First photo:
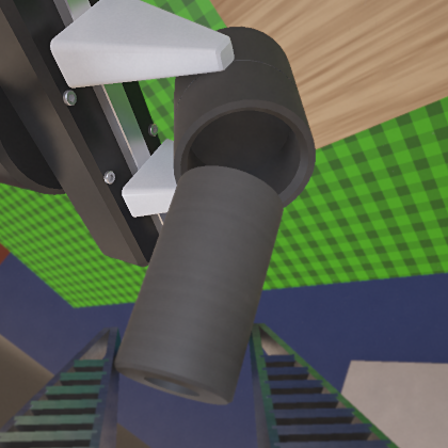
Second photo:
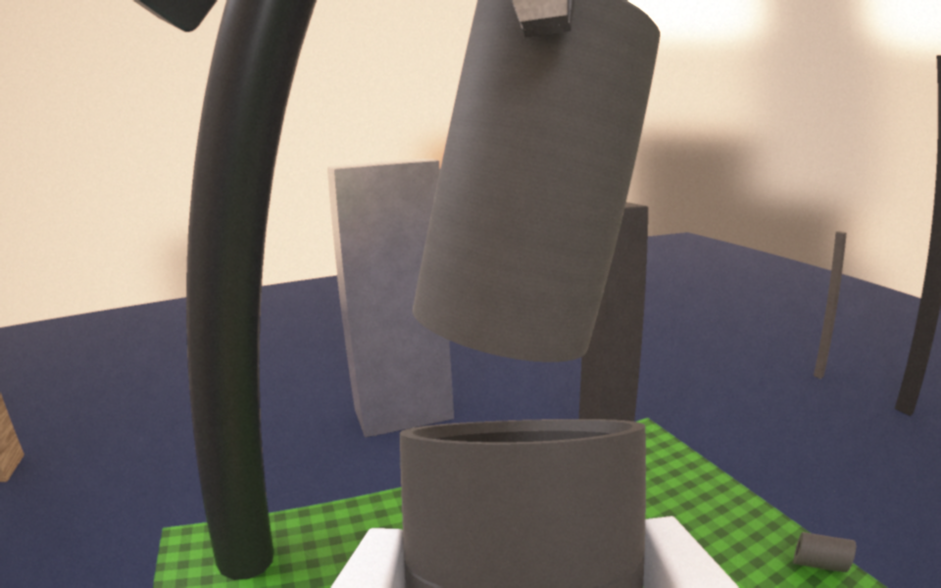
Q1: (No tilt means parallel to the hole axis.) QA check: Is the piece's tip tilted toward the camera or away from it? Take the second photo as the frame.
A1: The tip is tilted 22.4° away from the camera.

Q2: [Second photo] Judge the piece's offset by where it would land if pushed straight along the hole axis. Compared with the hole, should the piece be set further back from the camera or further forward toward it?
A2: Further back

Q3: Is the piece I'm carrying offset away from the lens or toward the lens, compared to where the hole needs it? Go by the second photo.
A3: It's offset toward the lens.

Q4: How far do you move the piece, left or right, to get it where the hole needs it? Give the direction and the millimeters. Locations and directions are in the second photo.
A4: 3.2 mm right

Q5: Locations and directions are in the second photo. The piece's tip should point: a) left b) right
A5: b

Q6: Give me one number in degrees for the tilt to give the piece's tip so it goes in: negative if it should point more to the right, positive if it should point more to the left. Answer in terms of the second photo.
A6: -14.8°

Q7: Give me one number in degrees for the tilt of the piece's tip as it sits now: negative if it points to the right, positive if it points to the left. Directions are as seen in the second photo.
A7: +14.8°
